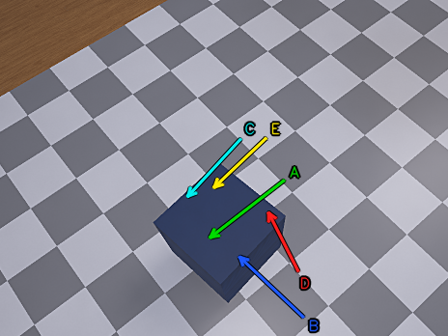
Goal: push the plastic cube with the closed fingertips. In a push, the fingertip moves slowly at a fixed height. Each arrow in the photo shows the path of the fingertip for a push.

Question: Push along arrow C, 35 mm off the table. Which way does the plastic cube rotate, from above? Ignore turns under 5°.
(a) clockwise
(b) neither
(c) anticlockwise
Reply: c
